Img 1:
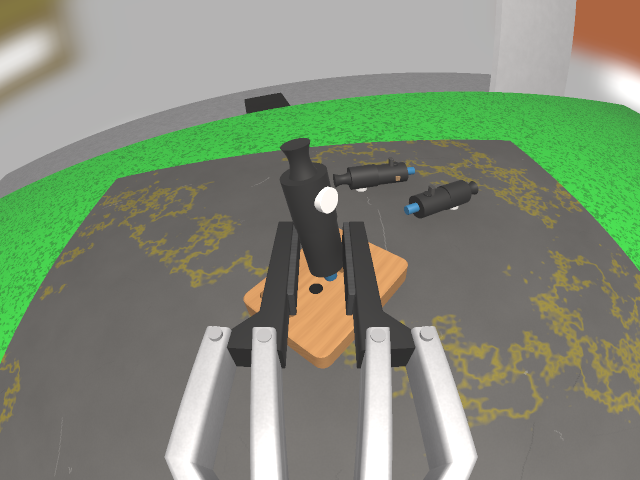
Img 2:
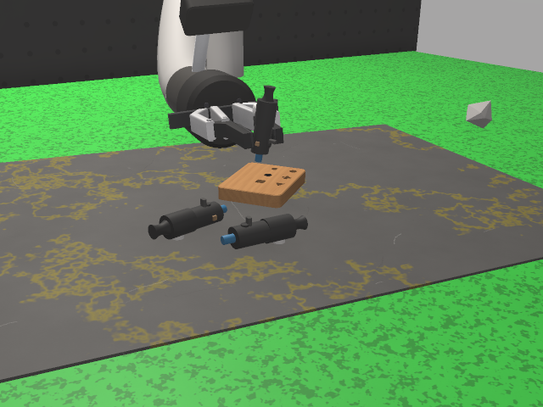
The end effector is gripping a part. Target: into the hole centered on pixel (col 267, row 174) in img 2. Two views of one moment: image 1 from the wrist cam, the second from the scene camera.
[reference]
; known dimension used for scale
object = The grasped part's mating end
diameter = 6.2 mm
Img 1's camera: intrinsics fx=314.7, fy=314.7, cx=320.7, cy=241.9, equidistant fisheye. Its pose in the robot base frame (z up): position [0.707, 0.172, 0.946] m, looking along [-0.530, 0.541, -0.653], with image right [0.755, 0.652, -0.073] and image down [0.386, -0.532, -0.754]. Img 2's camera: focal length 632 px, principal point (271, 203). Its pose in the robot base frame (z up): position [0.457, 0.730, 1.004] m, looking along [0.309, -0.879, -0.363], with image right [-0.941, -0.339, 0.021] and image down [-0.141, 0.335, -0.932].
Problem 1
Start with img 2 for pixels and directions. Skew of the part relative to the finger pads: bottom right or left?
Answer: left
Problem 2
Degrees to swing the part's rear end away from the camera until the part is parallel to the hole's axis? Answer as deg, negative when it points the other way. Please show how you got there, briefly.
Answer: If it were straight, the part would be seen about 73° from end-on
It's seen about 74° from end-on
Its rear end leans 74 - 73 = 1° away from the camera, so its bottom points toward the camera
=> -1
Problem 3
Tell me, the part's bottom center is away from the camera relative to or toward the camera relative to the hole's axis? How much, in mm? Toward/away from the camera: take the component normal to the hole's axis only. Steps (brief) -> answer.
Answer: Img 2: bottom at (258, 161), hole at (267, 174)
Img 1: bottom at (330, 276), hole at (315, 288)
Let g be the gap along the axis, d the offset away from img 2's camera, and s the offset to the right in img 2
s ≈ -8.6 mm
In img 2 it looks 11.7 mm out along the axis: 0.95 g + 0.32 d = 11.7
In img 1 it looks 4.5 mm out along the axis: 0.66 g - 0.67 d + 0.34 s = 4.5
Solving: g = 12.0 mm, d = 0.8 mm
=> away, 0.8 mm
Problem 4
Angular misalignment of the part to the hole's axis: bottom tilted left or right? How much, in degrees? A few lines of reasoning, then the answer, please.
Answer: Bottom at (258, 161)
50 mm back along its center line: (267, 104)
If it were straight, that would be at (258, 103)
The difference has a component of 8.1 px right
At about 1.2 px/mm, that's 8.1 / 1.2 = 6.8 mm
Its rear end leans asin(6.8 / 50) = 8° that way, so its bottom points left
=> left, 8°
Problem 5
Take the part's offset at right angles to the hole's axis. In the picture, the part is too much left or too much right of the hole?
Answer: Too much left
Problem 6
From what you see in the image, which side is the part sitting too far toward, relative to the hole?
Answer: The left
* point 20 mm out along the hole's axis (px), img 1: (312, 259)
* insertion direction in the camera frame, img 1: [0.07, 0.75, 0.65]
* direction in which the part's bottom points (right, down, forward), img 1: [0.20, 0.76, 0.62]
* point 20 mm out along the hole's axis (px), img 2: (268, 152)
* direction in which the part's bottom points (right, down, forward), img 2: [-0.16, 0.93, 0.34]
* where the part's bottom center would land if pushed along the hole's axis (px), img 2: (258, 174)
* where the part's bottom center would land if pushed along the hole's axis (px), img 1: (332, 293)
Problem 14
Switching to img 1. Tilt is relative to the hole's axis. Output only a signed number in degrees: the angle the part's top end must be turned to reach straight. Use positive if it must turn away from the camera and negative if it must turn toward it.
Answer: -2
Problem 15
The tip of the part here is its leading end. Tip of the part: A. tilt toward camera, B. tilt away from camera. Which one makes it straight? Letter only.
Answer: B
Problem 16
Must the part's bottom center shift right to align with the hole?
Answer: no
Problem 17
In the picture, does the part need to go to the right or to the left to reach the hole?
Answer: It needs to go to the left.
